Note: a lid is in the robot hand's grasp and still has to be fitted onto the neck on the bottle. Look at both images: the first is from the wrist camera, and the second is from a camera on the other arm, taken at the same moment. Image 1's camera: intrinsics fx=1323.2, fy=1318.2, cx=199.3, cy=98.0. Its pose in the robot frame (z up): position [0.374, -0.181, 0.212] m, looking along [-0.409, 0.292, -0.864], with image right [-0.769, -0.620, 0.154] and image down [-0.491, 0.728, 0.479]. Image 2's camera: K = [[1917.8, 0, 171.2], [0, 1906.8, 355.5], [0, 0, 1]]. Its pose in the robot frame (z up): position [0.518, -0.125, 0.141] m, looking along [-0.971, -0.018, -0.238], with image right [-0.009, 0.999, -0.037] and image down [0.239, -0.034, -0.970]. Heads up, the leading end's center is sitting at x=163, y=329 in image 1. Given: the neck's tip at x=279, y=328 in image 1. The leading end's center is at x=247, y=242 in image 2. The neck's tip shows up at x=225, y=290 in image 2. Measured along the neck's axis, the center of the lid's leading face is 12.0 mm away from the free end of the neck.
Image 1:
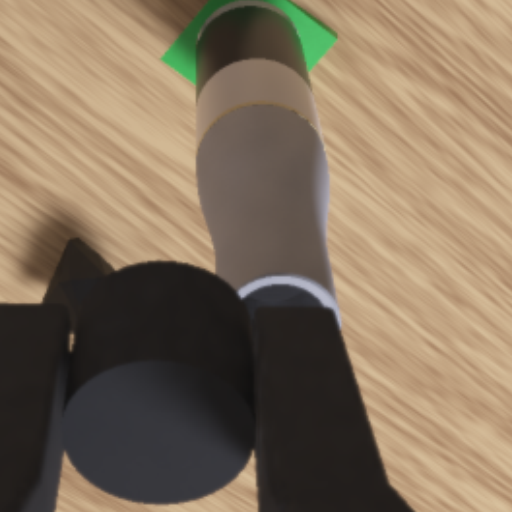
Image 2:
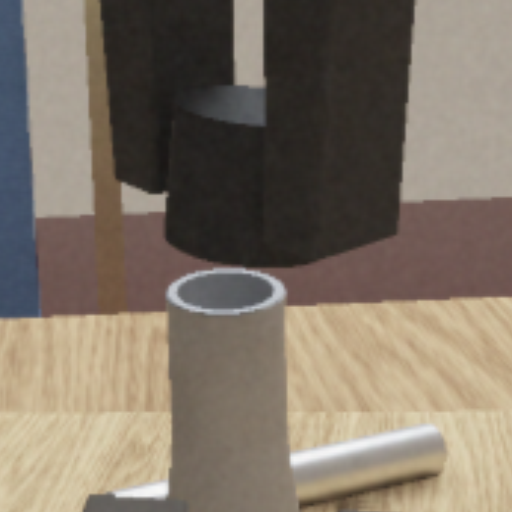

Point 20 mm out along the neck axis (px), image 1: x=291, y=432
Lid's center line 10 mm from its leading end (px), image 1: x=160, y=394
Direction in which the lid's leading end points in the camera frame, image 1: [0.01, -0.50, 0.87]
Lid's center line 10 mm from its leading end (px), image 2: x=255, y=155
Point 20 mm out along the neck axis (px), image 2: x=220, y=132
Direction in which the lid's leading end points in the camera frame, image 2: [-0.07, 0.93, 0.35]
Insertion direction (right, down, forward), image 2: [0.04, 0.91, 0.42]
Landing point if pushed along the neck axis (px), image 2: x=249, y=340
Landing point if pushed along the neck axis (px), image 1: x=165, y=273
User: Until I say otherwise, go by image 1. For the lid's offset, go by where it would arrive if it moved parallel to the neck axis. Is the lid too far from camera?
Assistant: No
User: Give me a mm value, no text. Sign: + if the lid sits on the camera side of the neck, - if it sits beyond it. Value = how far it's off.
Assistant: 7.8
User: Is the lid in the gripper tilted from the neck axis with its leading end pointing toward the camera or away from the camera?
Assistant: Toward
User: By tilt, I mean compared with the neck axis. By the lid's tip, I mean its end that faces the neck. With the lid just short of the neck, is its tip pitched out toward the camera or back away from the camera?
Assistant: Out toward the camera
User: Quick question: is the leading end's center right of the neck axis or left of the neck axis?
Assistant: Left
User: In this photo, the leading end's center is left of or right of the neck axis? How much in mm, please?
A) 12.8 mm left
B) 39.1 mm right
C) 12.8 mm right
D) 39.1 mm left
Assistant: A
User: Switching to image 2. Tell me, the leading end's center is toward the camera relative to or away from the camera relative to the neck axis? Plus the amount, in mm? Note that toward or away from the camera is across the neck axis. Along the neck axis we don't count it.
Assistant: Toward, 14.8 mm
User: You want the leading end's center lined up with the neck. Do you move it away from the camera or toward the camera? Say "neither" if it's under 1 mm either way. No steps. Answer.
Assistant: Away
